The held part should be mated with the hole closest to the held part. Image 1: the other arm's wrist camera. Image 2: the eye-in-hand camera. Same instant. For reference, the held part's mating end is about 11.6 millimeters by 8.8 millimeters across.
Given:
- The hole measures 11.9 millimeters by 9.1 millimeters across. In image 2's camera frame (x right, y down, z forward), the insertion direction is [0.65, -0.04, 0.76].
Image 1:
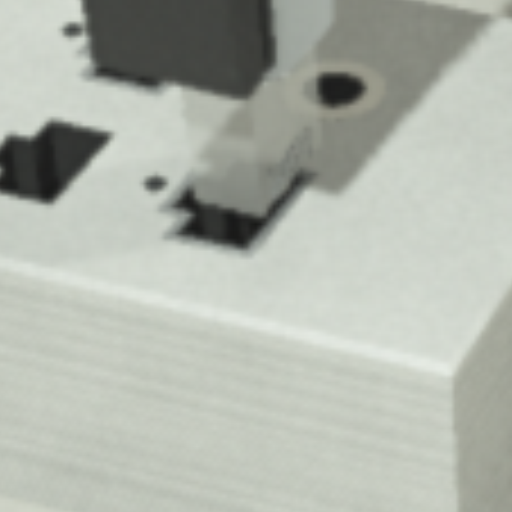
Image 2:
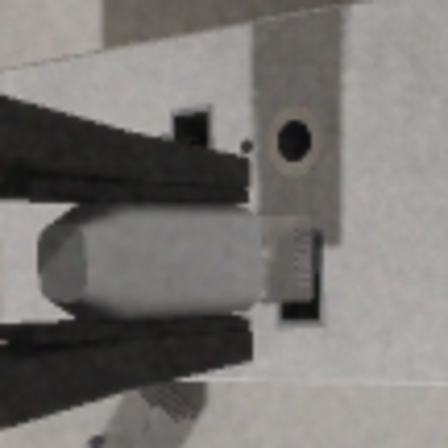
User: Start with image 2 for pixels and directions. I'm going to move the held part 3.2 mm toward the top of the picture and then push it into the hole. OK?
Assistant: Not yet. That move goes the wrong way. Move the held part 3.2 mm toward the bottom of the picture. Then slide it straight in.
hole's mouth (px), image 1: (241, 205)
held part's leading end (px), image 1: (259, 174)
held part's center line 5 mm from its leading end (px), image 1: (255, 129)
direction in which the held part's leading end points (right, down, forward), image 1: [-0.06, 0.79, 0.61]
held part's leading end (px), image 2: (294, 257)
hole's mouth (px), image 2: (298, 280)
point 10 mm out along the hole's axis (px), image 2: (254, 281)
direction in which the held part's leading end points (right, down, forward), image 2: [0.65, -0.05, 0.76]
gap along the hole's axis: 1.4 mm
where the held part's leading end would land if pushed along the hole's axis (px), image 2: (300, 257)
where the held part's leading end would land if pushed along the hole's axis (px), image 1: (260, 186)
